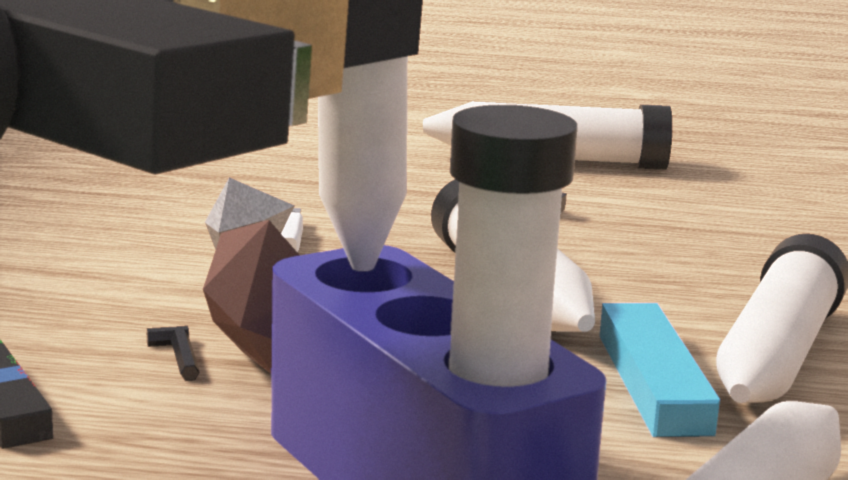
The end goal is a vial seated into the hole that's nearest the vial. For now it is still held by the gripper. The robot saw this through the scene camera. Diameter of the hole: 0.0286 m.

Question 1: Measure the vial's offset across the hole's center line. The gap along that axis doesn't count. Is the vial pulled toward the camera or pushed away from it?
pushed
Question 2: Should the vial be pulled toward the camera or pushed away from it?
pulled
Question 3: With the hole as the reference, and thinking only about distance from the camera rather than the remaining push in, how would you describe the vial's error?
Further from the camera than the target
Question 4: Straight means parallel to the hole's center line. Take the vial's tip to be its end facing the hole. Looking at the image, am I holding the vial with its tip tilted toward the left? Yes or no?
No
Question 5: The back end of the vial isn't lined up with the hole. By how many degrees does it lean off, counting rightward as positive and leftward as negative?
-2°
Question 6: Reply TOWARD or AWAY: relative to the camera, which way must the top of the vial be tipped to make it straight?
TOWARD
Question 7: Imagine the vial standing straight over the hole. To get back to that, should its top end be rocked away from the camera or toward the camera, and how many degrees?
Toward the camera, 2 degrees.
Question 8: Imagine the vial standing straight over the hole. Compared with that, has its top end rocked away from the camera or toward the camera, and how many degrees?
Away from the camera, 2 degrees.
